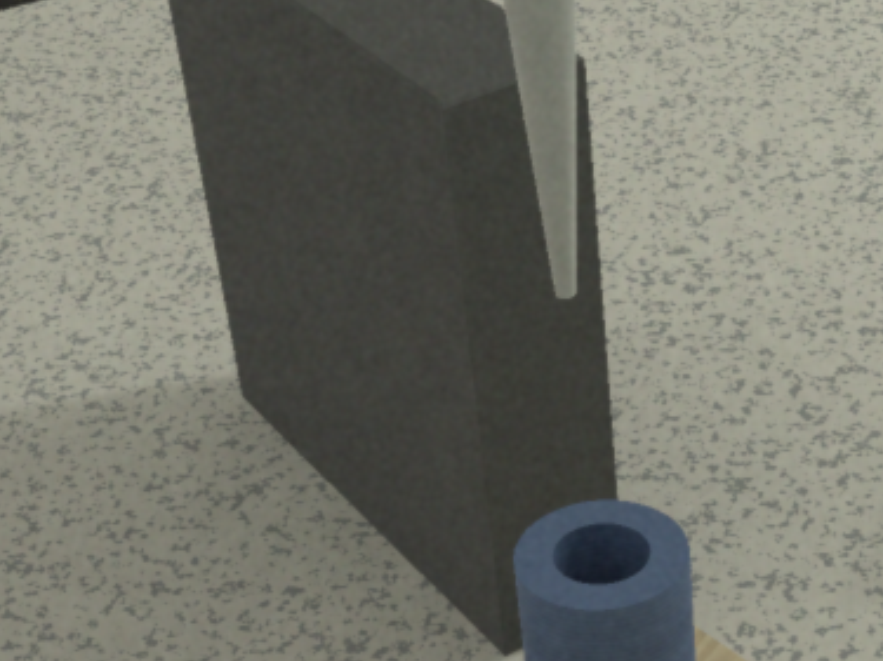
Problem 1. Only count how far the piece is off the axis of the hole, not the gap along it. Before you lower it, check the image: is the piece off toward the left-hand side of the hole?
Yes
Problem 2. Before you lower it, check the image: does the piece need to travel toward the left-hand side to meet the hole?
No
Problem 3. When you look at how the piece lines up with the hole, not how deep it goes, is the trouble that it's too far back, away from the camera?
No
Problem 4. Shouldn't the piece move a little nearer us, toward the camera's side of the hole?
No
